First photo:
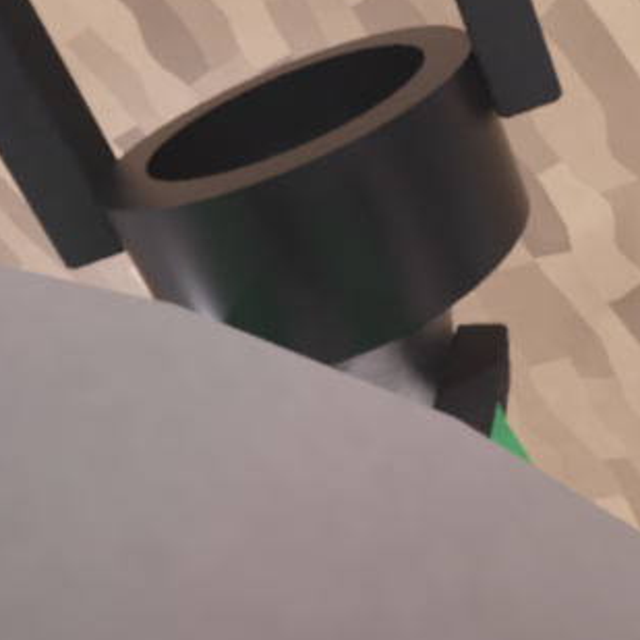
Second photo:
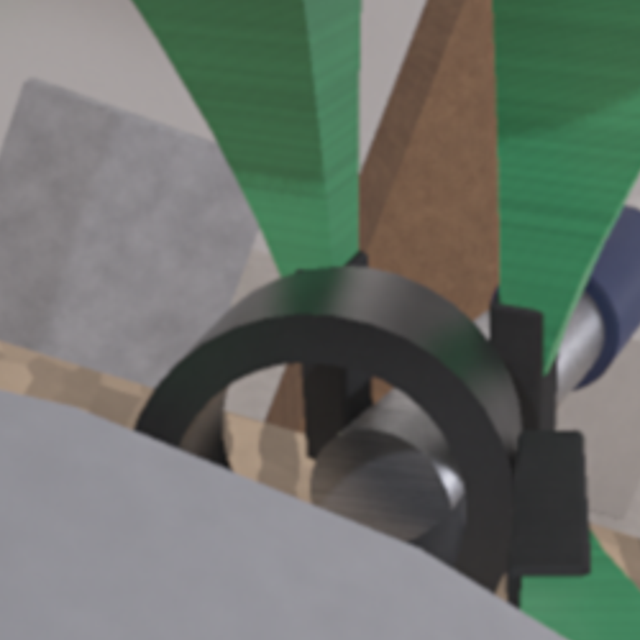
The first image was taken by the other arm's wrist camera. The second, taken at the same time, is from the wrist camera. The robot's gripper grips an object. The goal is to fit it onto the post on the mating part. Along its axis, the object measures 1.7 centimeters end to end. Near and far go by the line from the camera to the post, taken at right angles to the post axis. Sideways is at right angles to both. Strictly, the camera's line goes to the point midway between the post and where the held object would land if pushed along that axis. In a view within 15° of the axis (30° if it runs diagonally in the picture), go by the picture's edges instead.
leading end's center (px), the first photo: (358,259)
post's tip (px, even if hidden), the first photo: (369,257)
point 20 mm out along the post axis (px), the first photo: (352,90)
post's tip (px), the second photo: (379,503)
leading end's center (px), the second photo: (349,432)
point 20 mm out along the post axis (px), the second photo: (291,593)
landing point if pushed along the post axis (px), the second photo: (371,413)
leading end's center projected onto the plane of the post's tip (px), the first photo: (363,306)

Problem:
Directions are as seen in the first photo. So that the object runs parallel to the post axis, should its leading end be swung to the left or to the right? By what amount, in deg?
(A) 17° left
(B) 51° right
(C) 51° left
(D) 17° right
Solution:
A

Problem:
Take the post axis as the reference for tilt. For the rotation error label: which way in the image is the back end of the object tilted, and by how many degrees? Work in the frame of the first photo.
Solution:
Left, 17°

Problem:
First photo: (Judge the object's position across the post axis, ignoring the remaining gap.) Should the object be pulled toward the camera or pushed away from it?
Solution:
pushed

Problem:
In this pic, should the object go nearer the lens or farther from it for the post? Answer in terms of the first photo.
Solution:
Farther

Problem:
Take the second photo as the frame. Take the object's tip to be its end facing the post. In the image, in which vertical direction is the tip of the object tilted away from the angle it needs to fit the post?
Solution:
Up

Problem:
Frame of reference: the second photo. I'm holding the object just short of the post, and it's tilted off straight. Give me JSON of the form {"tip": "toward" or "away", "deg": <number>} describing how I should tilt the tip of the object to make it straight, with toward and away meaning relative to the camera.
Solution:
{"tip": "toward", "deg": 13}

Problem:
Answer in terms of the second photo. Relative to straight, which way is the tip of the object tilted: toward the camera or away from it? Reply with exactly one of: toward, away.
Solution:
away

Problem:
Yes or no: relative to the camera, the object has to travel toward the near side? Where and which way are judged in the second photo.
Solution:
No
